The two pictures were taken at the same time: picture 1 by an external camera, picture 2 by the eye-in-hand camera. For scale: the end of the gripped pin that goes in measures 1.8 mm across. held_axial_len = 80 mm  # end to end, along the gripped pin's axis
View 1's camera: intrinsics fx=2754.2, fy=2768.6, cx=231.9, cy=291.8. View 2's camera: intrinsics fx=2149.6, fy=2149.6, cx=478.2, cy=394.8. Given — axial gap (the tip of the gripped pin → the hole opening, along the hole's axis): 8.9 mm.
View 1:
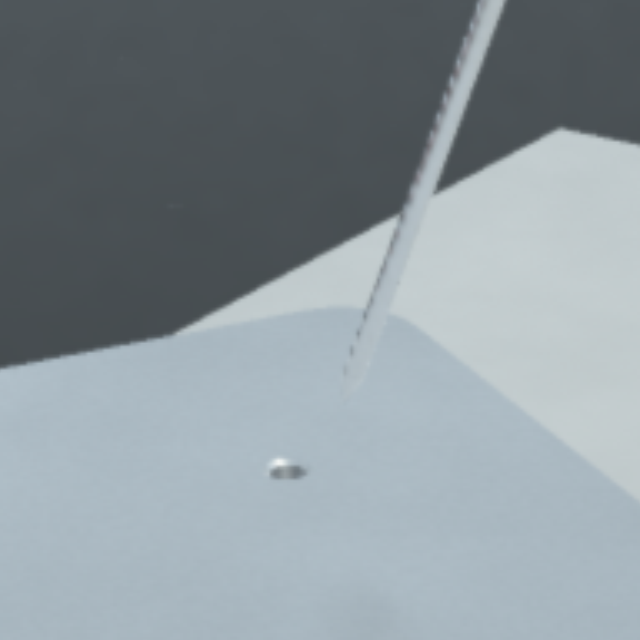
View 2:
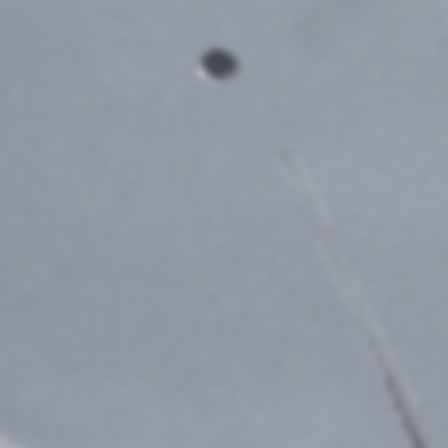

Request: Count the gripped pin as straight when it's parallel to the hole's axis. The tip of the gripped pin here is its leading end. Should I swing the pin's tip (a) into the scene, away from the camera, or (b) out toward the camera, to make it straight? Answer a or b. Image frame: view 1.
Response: b
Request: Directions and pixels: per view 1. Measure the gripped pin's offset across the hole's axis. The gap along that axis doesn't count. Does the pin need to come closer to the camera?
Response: No.
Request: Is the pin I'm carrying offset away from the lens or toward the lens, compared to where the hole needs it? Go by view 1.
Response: It's offset toward the lens.
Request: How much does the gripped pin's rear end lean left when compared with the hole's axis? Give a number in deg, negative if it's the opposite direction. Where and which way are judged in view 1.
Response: -18
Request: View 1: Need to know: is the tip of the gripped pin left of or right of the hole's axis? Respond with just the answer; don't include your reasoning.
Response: right
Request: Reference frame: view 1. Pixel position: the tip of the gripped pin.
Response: (343, 402)
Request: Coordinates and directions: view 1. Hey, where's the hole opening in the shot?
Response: (287, 468)
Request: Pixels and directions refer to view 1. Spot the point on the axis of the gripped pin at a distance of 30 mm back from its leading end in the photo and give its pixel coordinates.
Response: (456, 95)
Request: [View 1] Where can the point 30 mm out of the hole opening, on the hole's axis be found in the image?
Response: (280, 141)
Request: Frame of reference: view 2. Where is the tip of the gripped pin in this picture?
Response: (282, 146)
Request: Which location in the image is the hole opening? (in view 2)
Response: (217, 67)
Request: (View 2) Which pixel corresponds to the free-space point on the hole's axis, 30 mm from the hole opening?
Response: (179, 254)
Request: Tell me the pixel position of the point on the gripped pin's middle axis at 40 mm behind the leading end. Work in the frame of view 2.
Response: (408, 410)
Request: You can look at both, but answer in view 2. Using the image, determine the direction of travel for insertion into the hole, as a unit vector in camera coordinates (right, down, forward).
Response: [0.02, -0.65, 0.76]
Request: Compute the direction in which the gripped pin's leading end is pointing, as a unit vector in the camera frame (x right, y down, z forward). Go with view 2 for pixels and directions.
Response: [-0.32, -0.62, 0.72]
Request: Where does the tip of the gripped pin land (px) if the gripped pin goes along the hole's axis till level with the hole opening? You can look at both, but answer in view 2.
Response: (291, 94)
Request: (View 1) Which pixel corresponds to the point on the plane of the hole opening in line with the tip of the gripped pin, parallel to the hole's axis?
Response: (344, 498)
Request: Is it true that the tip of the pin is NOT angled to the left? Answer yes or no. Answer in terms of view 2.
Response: no
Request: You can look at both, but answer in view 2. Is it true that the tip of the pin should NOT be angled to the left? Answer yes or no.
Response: yes
